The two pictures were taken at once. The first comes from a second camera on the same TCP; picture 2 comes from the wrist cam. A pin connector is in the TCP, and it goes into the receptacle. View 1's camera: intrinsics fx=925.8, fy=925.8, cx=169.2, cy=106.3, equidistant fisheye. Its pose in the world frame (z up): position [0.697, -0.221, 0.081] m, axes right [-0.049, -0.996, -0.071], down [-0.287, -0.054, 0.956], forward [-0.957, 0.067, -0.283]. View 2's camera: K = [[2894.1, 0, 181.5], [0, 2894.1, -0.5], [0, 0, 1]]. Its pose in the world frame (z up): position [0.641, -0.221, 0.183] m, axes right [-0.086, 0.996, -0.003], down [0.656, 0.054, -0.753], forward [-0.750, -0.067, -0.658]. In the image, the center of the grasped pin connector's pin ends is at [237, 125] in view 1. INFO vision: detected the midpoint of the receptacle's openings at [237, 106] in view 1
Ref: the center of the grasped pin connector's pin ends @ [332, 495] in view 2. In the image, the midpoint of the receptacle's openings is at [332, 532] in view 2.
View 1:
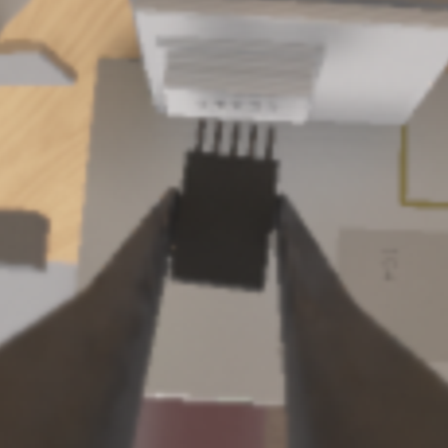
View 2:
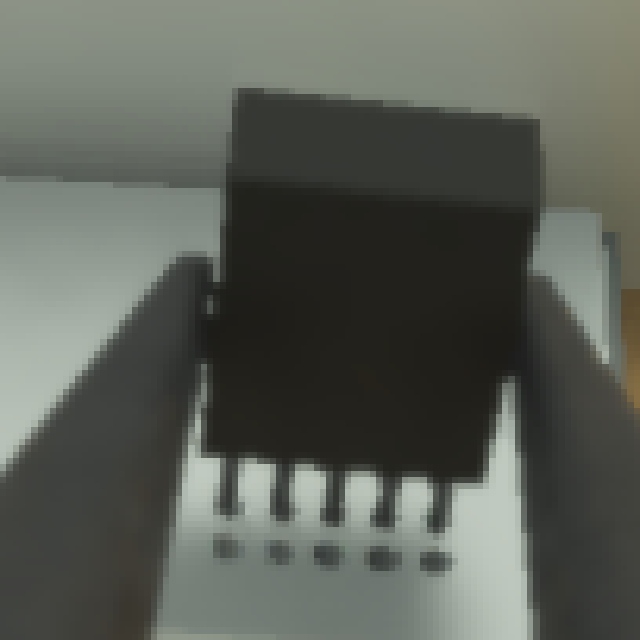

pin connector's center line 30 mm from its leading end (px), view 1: [218, 272]
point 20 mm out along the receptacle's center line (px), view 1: [232, 203]
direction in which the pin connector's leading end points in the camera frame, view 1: [0.14, -0.95, 0.28]
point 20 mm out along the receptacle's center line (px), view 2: [342, 332]
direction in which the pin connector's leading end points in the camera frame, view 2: [-0.06, 0.75, 0.66]
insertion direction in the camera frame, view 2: [0.00, 0.75, 0.66]
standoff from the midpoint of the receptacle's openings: 4.0 mm
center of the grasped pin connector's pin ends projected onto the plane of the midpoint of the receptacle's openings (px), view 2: [330, 533]
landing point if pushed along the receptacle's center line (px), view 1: [238, 106]
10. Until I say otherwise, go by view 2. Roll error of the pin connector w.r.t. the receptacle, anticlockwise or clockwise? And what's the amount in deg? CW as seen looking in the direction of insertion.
0°
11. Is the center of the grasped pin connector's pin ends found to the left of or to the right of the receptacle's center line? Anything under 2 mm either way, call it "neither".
neither
